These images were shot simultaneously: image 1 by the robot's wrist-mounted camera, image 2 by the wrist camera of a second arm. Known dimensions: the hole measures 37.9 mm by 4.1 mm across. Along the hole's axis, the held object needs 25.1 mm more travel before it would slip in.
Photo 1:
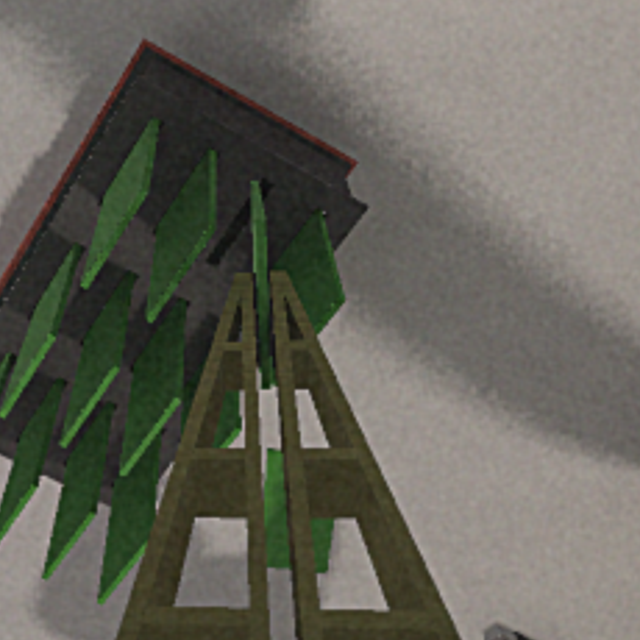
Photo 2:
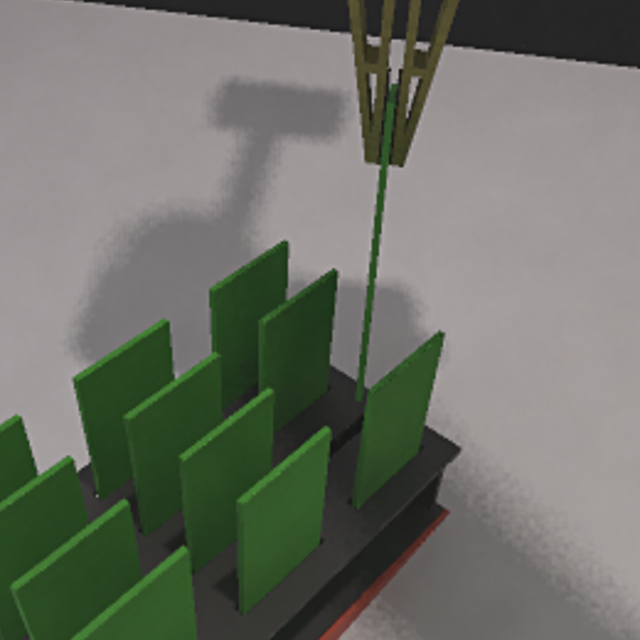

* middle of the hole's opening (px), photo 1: (238,224)
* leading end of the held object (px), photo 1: (256,238)
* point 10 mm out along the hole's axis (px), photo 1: (239,237)
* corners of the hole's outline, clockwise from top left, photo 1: (263,178), (273,184), (215,267), (205,262)
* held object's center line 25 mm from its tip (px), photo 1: (257,251)
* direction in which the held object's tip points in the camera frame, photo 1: [0.10, -0.07, 0.99]
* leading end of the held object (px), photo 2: (361,378)
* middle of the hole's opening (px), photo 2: (338,441)
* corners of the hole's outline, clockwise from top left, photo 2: (299,468), (367,410), (375,416), (308,474)
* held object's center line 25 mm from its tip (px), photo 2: (369,308)
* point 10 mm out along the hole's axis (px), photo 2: (341,422)
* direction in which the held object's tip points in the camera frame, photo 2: [-0.07, 0.84, 0.54]
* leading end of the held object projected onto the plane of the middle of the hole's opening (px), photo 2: (354,427)
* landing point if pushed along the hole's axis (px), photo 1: (252,203)

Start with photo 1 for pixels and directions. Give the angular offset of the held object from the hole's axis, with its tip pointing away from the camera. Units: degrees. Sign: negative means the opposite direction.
19.4

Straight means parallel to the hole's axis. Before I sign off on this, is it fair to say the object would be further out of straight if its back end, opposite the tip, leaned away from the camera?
No

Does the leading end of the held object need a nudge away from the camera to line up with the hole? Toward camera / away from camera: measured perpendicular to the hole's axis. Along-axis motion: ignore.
yes

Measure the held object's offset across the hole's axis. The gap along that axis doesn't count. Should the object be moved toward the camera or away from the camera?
away from the camera

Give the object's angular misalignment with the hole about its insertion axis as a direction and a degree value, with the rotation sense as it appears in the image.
anticlockwise 33.7 deg
